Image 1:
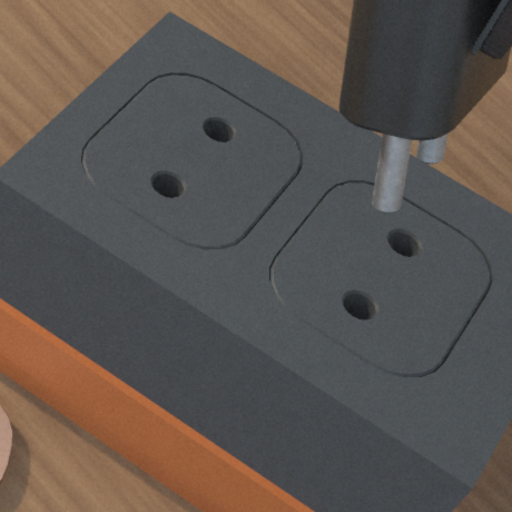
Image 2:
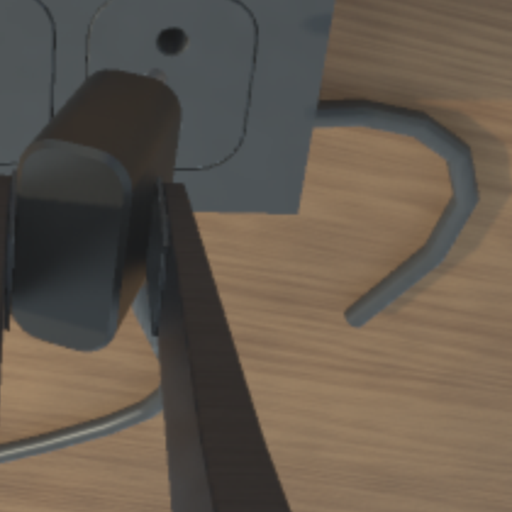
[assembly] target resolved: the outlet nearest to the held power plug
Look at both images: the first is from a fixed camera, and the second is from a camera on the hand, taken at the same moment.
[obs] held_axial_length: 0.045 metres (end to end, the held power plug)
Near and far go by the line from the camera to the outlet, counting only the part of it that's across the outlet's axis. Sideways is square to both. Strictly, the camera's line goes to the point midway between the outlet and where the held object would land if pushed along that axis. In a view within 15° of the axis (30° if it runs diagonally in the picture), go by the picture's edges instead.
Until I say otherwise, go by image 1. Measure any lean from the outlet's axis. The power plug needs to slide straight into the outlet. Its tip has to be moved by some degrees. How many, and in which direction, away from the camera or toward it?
8 degrees, away from the camera.

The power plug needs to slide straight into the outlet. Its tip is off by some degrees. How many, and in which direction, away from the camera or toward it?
8 degrees, toward the camera.

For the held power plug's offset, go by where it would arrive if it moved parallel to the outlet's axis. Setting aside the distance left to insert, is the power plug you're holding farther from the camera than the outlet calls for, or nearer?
Farther

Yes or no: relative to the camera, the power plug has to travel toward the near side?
Yes

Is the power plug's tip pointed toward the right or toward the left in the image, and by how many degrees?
Toward the right, 20°
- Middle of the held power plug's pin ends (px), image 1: [408, 182]
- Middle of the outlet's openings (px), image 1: [383, 273]
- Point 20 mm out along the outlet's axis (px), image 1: [436, 193]
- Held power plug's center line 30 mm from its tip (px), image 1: [438, 5]
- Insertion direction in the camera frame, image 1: [-0.18, 0.61, 0.77]
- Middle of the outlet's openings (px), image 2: [168, 84]
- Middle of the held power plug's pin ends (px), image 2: [150, 127]
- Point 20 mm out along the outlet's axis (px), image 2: [177, 144]
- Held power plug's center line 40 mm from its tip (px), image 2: [77, 235]
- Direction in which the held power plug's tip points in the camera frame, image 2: [0.33, -0.38, 0.87]
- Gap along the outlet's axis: 17.5 mm
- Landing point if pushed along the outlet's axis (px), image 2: [144, 76]
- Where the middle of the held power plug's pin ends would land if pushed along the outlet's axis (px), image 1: [363, 252]
